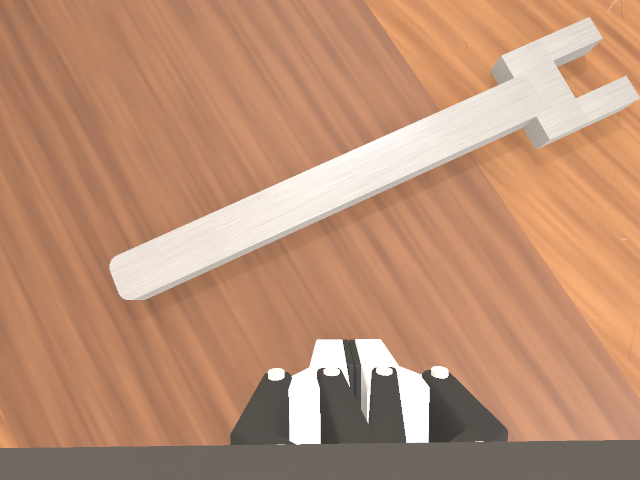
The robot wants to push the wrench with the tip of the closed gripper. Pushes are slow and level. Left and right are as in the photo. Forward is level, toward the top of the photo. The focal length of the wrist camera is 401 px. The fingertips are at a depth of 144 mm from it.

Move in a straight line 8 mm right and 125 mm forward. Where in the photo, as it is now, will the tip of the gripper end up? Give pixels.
(365, 46)

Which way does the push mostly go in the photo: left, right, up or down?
up

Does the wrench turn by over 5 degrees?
Yes.

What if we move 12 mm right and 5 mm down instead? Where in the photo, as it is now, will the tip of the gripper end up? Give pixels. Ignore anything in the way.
(380, 364)
